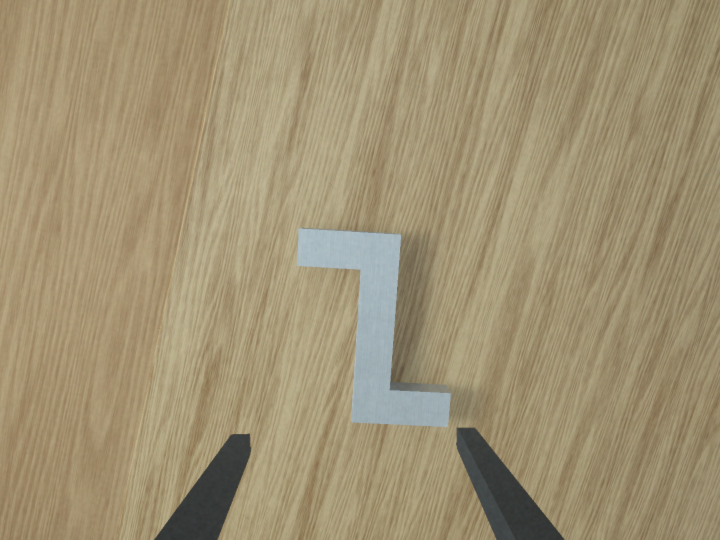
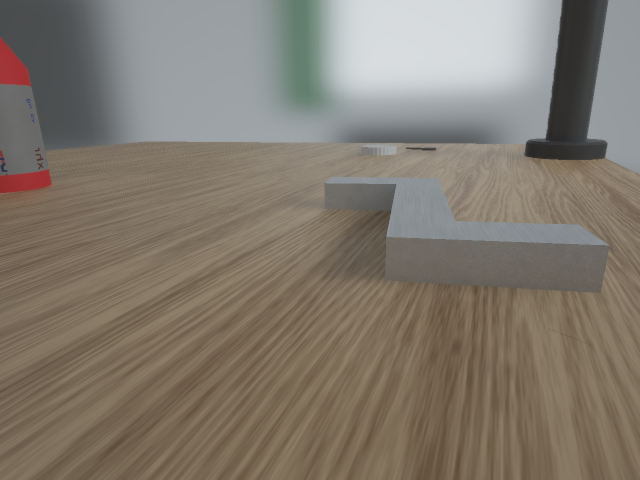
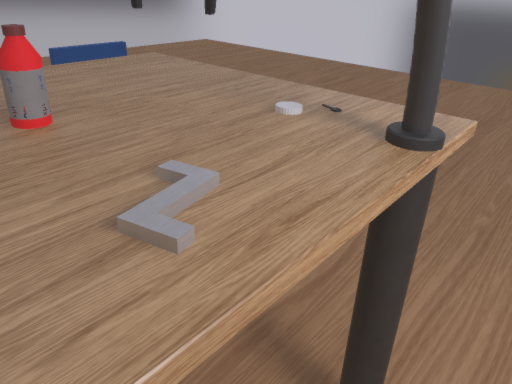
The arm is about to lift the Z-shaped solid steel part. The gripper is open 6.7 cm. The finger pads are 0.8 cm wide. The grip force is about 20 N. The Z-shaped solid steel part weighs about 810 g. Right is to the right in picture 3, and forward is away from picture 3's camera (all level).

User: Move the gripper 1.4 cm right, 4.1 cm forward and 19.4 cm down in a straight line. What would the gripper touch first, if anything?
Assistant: Nothing
